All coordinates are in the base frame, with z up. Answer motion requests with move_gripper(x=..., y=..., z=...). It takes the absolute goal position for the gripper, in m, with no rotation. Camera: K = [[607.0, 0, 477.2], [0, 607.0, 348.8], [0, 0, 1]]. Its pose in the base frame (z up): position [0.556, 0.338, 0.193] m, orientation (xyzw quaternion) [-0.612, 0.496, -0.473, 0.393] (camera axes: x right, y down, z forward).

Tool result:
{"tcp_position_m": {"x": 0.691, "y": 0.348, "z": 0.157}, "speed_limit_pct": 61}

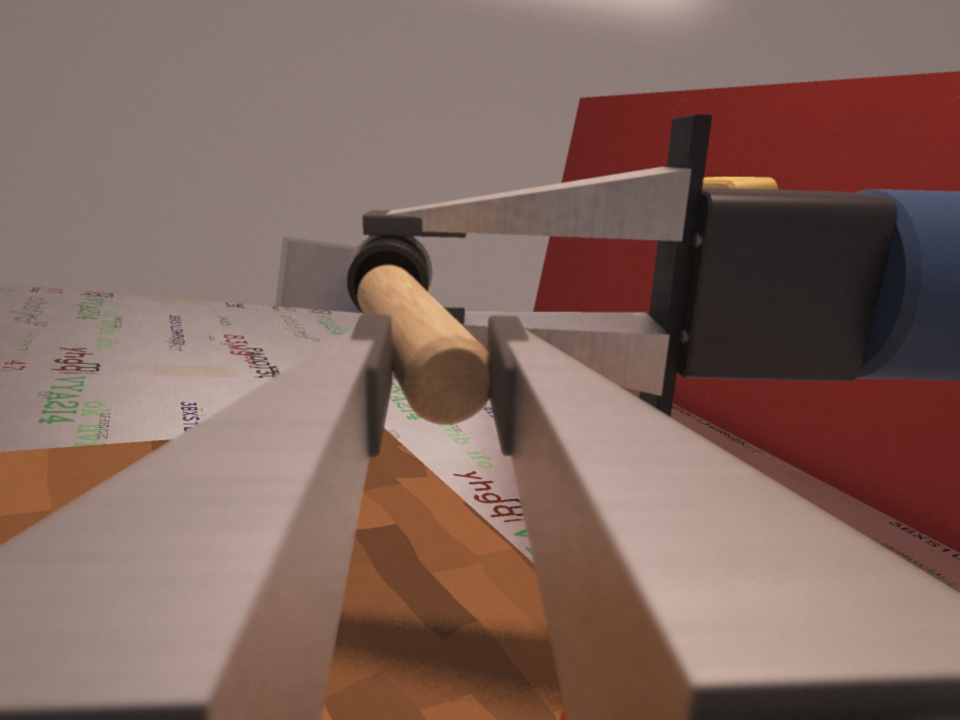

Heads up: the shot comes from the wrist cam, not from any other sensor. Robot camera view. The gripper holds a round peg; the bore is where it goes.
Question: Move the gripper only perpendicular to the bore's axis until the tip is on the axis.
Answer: move_gripper(x=0.691, y=0.348, z=0.160)
